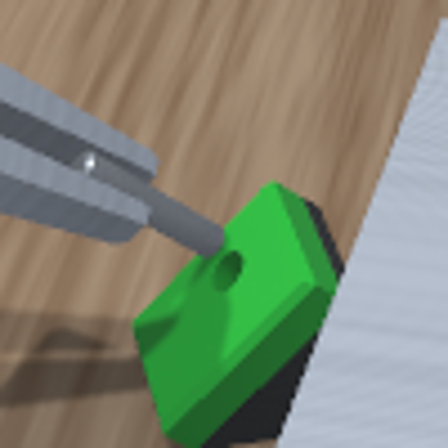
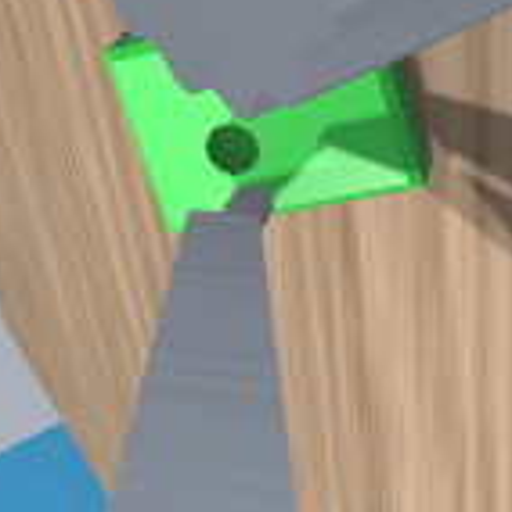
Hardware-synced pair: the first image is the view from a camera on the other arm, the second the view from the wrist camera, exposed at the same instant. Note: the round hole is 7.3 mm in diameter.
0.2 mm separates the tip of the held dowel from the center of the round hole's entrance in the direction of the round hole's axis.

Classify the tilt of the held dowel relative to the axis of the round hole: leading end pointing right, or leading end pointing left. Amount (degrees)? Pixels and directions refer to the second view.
Hard to tell from this view: somewhere between 17 degrees left and 15 degrees right. A closer look or another angle would help.

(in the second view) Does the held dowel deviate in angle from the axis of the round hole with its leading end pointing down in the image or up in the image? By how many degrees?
Unclear from this view: somewhere between 9 degrees up and 25 degrees down. A closer look or another angle would help.

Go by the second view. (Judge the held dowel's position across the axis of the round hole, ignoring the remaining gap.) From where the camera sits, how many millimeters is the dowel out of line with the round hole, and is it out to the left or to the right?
2.9 mm, to the right

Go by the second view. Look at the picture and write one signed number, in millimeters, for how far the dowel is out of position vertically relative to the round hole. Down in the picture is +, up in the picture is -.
+7.4 mm

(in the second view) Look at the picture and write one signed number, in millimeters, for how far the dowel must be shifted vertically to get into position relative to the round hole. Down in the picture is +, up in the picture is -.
-7.4 mm

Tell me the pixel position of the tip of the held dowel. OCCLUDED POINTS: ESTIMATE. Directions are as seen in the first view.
(214, 243)

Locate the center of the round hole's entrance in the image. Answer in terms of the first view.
(227, 271)

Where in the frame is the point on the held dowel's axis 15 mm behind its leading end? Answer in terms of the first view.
(146, 204)

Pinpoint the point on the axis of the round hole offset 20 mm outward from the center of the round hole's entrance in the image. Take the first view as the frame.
(133, 219)

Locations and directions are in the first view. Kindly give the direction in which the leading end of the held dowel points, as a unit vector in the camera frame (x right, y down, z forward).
[0.65, 0.39, 0.65]

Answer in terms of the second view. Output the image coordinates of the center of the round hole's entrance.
(232, 149)

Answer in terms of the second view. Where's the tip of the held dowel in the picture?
(252, 202)

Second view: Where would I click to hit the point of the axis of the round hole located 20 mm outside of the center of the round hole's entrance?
(187, 214)

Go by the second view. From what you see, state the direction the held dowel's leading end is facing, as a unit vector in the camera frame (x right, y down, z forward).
[0.26, -0.38, 0.89]

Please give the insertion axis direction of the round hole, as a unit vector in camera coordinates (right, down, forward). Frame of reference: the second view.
[0.26, -0.38, 0.89]

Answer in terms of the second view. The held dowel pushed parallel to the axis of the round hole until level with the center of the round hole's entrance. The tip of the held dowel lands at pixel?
(253, 202)

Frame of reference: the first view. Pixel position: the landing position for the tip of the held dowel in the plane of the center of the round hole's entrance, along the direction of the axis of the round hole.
(215, 243)
